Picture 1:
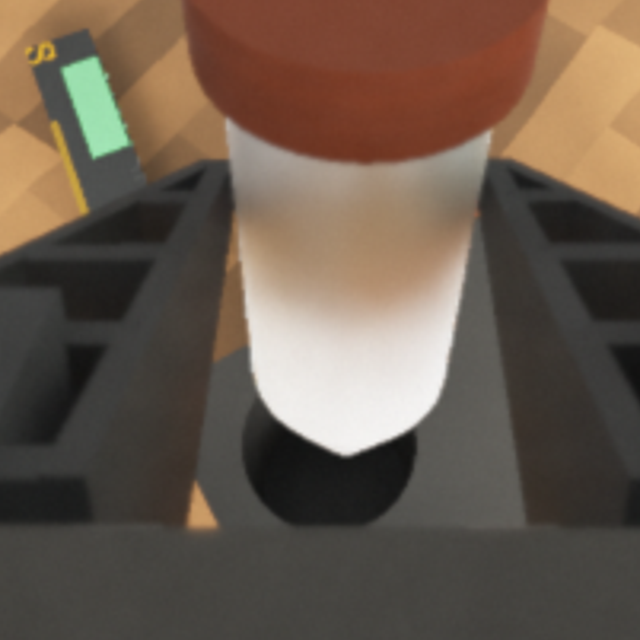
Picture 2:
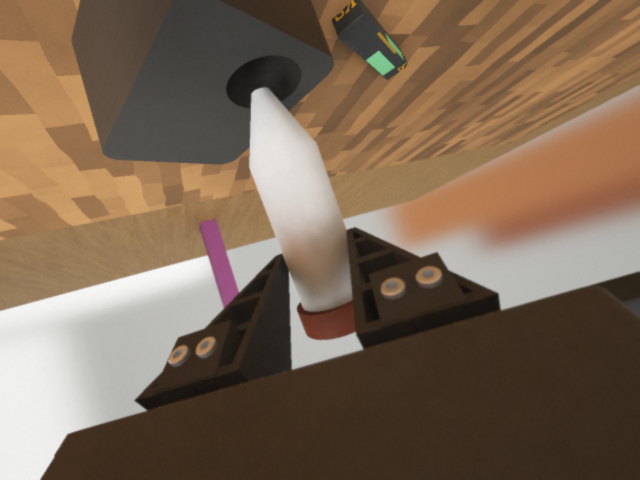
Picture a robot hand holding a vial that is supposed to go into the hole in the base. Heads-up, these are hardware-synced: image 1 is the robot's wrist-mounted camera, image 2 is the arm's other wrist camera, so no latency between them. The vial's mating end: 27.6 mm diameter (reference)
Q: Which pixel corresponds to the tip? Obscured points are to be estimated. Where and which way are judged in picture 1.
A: [345, 434]

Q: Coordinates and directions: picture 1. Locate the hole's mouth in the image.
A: [329, 442]

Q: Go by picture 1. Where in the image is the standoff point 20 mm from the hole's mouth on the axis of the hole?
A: [325, 413]

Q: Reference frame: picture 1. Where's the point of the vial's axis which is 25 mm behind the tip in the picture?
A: [349, 355]

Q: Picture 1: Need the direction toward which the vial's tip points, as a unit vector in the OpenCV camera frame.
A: [-0.01, 0.63, 0.78]

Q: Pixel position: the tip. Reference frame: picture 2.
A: [260, 91]

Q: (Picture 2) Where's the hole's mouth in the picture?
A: [264, 84]

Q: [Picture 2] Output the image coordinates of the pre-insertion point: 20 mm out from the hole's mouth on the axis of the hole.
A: [281, 133]

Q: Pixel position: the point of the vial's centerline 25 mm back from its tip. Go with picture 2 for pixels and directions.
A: [283, 156]

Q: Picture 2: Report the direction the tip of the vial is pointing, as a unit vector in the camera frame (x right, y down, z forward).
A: [-0.33, -0.93, -0.15]

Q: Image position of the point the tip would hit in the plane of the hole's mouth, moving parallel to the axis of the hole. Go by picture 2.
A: [259, 89]

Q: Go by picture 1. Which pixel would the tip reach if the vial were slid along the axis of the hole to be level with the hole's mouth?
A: [345, 435]

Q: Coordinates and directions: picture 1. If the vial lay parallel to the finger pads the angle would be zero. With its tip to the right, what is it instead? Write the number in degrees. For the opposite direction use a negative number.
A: -2

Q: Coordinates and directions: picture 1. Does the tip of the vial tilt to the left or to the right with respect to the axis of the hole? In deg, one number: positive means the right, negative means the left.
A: -2

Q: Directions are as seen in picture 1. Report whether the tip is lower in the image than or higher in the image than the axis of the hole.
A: higher

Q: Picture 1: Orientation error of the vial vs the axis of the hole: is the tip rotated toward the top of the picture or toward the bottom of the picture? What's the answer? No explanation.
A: down

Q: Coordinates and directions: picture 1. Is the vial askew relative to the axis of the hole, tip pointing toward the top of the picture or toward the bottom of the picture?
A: down

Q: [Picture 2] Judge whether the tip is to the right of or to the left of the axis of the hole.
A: left

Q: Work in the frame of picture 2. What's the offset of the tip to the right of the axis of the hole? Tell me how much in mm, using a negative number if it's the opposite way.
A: -2.5

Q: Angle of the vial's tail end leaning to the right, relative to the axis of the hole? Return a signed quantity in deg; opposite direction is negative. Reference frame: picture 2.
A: +1

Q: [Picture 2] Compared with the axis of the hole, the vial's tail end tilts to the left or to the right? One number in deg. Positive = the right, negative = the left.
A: +1
